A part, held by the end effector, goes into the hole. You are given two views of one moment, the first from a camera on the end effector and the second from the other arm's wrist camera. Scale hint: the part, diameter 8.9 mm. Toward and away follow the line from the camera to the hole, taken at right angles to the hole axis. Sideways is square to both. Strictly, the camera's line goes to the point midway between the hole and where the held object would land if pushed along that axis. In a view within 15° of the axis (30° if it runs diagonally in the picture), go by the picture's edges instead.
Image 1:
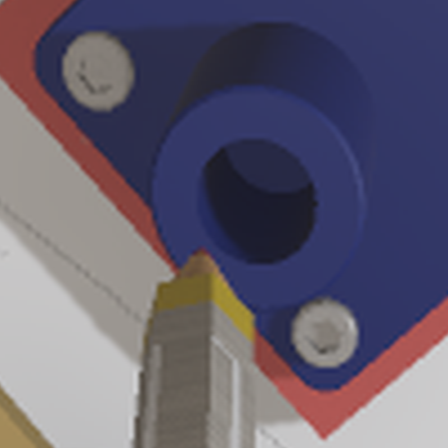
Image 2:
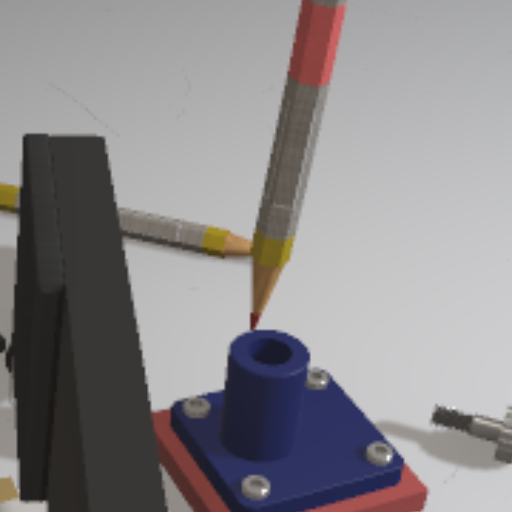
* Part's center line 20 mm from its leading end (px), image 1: (198, 328)
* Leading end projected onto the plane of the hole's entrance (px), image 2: (249, 353)
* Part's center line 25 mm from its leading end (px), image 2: (274, 236)
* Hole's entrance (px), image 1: (256, 202)
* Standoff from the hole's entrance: 6.8 mm
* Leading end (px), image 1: (201, 252)
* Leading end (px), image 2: (252, 329)
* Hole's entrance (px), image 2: (269, 351)
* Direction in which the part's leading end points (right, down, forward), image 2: [-0.07, 0.82, 0.57]
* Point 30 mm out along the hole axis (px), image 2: (284, 239)
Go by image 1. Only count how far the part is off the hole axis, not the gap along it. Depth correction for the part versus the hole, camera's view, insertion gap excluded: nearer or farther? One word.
nearer
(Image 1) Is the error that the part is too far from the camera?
Yes
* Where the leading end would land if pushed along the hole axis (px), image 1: (209, 229)
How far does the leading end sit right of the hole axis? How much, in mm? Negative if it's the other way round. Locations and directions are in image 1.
-3.1
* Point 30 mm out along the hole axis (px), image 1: (222, 311)
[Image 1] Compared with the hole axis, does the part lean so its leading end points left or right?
Left
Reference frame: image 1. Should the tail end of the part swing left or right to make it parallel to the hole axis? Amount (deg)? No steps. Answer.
5° left
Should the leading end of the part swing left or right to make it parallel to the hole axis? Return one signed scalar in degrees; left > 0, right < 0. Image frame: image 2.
-5
